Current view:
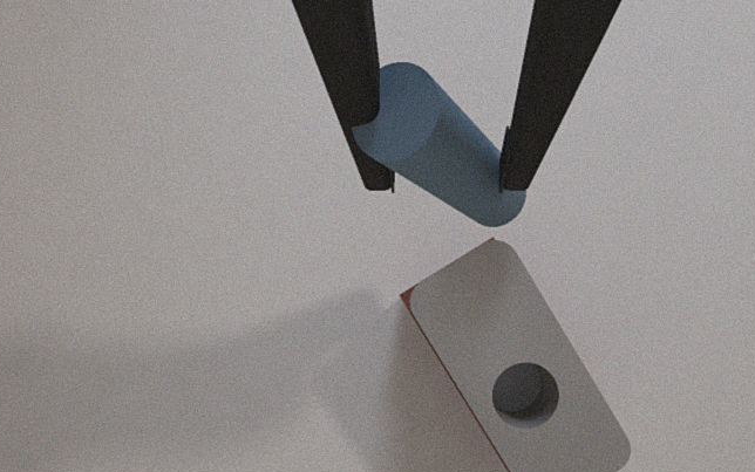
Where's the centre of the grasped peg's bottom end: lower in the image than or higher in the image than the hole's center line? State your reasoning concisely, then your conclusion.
Leading end at (495, 195), hole at (525, 395)
Gap along the axis ≈ 6.2 mm
Pushed straight in, it lands at (492, 199)
Its miss has a component of 196.4 px up in the image
Scale that way ≈ 3.39 px/mm
Offset = 196.4 / 3.39 = 57.9 mm
So: higher
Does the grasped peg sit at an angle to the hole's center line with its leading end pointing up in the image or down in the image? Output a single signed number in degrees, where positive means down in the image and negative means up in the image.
4
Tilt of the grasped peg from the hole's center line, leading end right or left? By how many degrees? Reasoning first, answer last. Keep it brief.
Leading end at (495, 195)
50 mm back along its center line: (424, 137)
If it were straight, that would be at (521, 147)
The difference has a component of 95.7 px left
At about 4.96 px/mm, that's 95.7 / 4.96 = 19.3 mm
Its tail end leans asin(19.3 / 50) = 23° that way, so its leading end points right
So: 23° right
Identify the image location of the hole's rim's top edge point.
(525, 362)
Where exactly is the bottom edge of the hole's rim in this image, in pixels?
(525, 428)
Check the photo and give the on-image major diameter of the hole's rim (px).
67
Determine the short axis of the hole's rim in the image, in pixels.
66
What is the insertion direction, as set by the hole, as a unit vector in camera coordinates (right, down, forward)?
[0.00, -0.07, 1.00]
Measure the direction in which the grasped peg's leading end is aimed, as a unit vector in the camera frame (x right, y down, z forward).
[0.39, 0.00, 0.92]
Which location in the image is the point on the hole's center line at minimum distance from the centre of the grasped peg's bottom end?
(528, 398)
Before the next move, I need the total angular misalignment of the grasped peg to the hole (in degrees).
23
